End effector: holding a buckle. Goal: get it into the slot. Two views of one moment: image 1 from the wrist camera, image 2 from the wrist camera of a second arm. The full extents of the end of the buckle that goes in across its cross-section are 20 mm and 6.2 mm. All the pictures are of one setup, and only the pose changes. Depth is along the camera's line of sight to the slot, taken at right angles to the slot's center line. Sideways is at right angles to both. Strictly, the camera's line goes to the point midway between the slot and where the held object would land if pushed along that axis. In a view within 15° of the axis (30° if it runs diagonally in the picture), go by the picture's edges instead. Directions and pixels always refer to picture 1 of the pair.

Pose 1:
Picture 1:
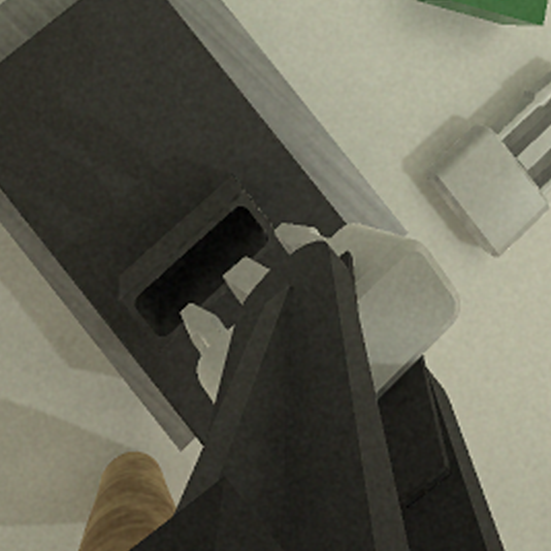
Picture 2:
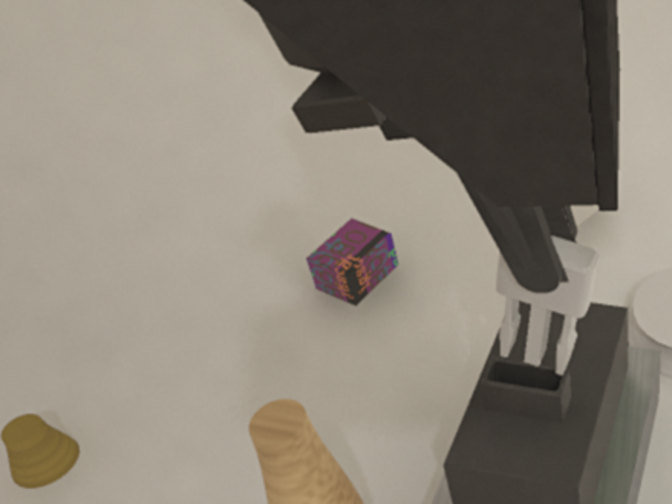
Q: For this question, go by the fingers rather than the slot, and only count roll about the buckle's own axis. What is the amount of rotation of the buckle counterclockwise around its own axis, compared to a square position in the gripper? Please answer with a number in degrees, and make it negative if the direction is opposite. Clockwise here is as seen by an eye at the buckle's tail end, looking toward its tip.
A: -4.1
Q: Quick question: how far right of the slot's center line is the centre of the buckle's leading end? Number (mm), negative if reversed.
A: 4.9
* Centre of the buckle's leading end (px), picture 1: [246, 285]

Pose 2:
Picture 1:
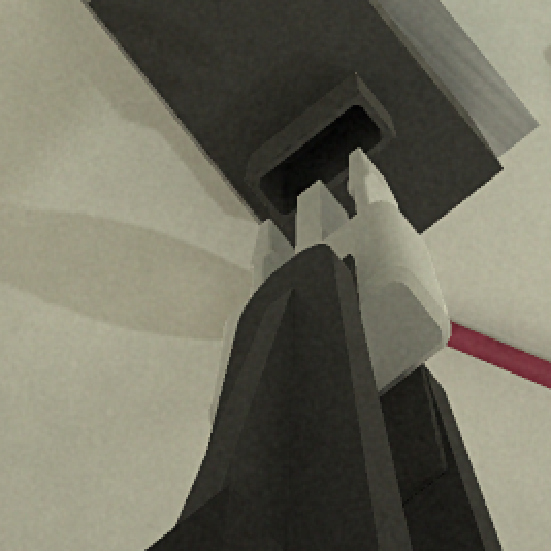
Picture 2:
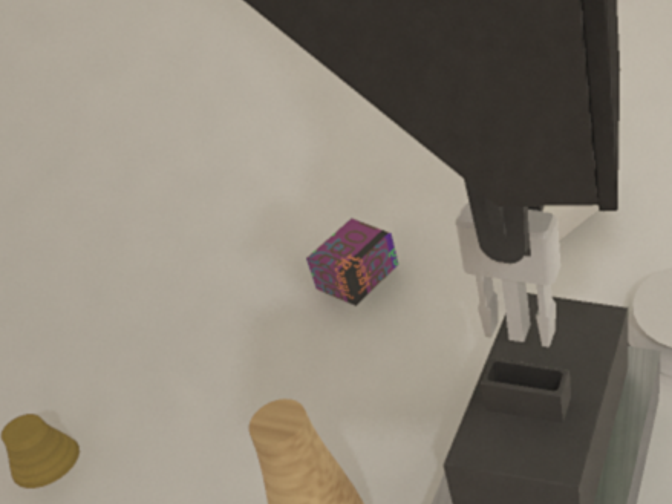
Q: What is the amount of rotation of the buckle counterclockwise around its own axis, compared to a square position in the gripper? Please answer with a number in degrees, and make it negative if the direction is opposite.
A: 0.0
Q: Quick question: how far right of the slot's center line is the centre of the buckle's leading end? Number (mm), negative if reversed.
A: 0.0
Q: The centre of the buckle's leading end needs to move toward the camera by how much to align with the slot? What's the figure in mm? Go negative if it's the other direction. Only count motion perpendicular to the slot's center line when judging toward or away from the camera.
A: 0.0
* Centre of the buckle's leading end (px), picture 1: [322, 204]

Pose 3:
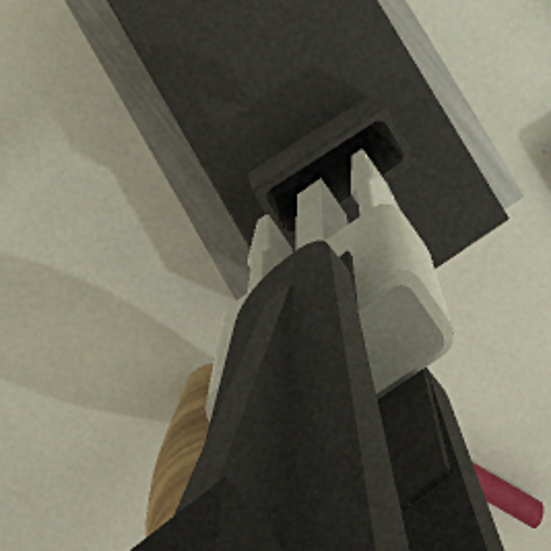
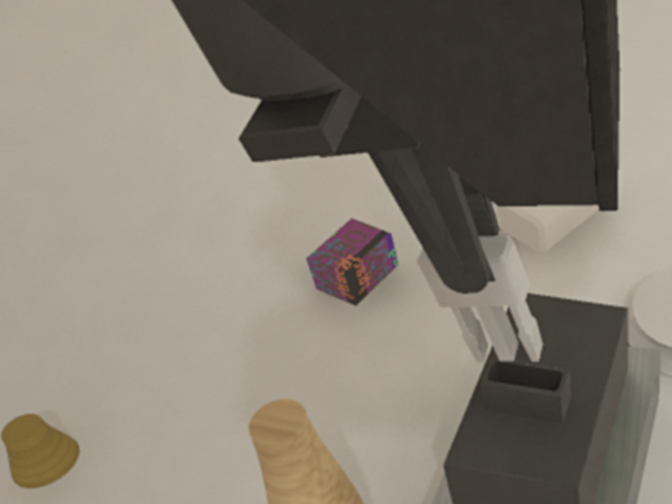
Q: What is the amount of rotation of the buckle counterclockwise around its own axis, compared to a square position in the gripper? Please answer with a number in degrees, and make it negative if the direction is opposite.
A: -3.9
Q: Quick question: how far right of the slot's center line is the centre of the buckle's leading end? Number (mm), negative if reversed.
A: -3.3
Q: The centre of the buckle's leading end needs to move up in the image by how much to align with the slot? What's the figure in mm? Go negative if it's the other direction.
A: 1.8
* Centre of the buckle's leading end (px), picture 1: [321, 203]

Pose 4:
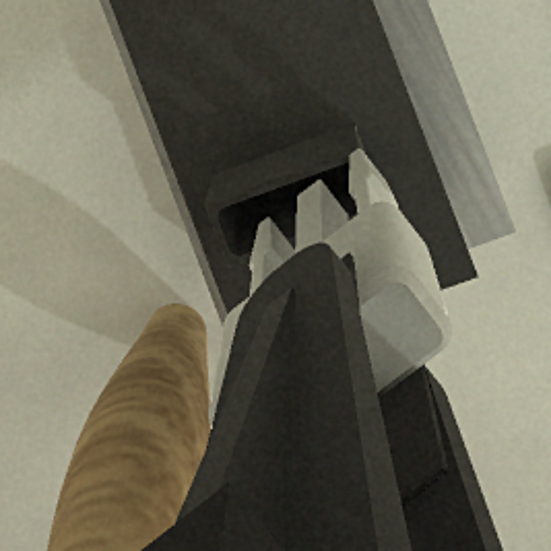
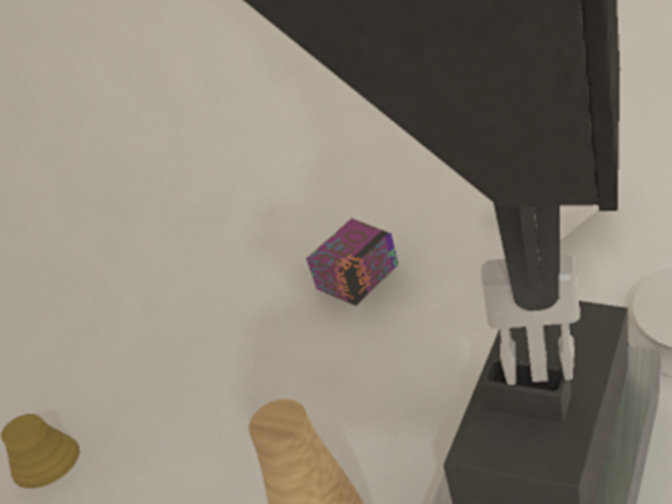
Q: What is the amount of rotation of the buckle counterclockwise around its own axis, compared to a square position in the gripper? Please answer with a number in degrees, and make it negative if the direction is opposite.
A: -1.0
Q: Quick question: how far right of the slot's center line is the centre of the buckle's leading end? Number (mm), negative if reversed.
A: 4.1
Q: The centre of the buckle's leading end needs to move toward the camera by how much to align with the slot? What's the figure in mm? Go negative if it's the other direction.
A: -1.7
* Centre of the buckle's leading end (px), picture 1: [322, 203]

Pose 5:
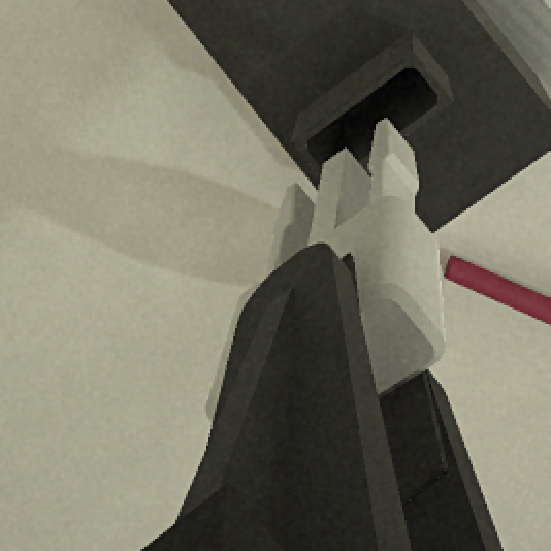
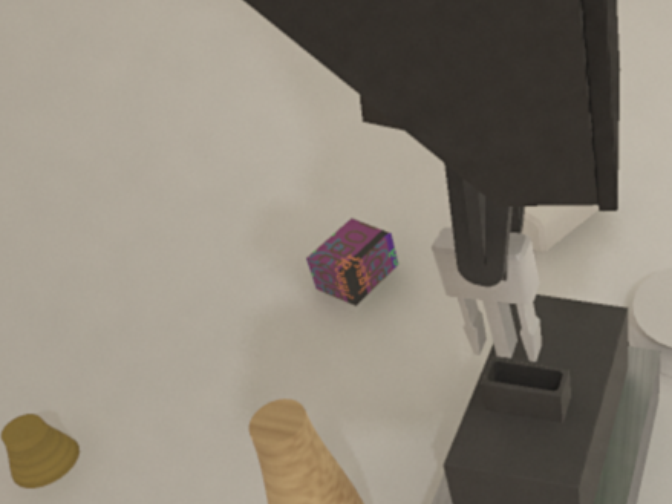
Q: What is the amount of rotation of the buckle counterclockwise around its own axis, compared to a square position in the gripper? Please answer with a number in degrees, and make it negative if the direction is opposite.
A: -0.1
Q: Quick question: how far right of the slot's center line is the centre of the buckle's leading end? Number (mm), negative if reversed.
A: -2.7
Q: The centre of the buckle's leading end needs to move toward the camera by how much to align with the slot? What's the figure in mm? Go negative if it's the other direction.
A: 3.0
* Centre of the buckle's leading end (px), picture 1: [349, 171]
